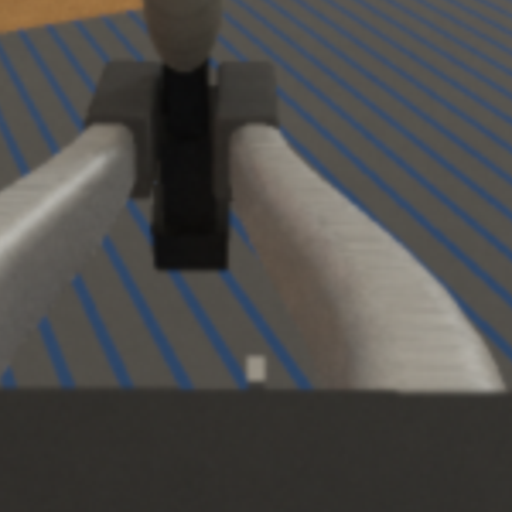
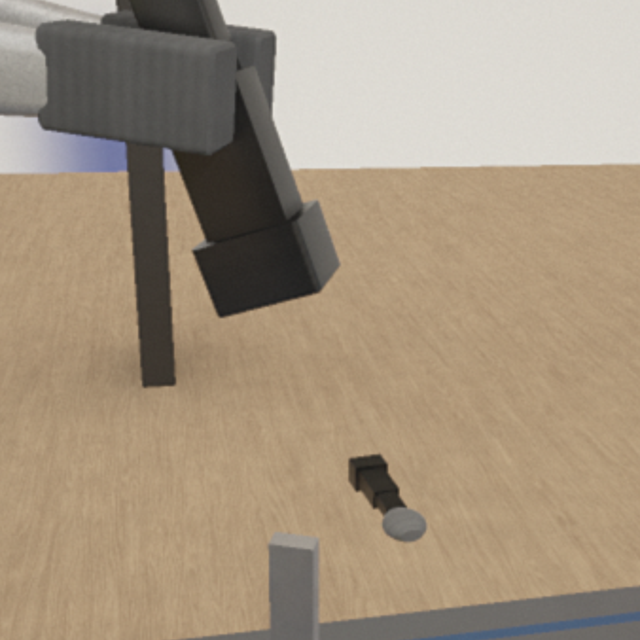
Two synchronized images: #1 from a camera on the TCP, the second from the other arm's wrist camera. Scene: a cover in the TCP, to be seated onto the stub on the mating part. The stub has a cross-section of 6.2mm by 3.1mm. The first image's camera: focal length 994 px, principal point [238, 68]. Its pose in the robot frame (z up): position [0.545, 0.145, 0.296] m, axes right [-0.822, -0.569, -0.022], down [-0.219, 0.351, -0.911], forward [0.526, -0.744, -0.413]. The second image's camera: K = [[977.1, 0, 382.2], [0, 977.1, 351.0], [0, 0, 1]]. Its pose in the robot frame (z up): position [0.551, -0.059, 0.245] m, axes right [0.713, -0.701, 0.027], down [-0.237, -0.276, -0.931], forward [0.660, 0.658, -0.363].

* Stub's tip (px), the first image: [255, 369]
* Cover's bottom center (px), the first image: [193, 233]
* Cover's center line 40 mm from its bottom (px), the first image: [185, 52]
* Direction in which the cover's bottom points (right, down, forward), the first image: [-0.01, 0.72, 0.69]
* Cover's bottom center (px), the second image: [281, 291]
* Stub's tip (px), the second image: [293, 540]
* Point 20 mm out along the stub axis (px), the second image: [292, 406]
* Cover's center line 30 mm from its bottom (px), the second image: [198, 69]
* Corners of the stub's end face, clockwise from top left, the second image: [275, 531], [319, 537], [313, 549], [268, 543]
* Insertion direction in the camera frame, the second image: [-0.03, 0.93, 0.36]
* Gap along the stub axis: 3.19 cm
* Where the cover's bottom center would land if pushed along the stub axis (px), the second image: [283, 501]
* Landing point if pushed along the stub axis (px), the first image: [200, 386]
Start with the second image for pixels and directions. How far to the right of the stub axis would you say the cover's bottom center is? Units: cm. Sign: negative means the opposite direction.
-0.14
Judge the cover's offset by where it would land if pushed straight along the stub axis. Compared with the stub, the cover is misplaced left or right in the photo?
Left
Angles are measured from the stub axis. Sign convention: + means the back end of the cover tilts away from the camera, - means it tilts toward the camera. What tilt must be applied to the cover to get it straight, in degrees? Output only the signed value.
-4
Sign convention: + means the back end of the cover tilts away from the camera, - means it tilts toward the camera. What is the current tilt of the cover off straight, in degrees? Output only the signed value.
+4
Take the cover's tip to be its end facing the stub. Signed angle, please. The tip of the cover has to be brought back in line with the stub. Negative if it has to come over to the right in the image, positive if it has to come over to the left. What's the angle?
19°
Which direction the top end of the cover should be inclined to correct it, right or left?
It should be inclined to the right.
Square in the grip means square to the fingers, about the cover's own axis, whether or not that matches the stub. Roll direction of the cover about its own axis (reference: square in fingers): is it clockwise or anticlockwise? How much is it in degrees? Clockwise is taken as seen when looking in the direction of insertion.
0°
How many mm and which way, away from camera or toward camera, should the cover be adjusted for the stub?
10.6 mm toward the camera.
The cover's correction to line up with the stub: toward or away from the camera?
Toward
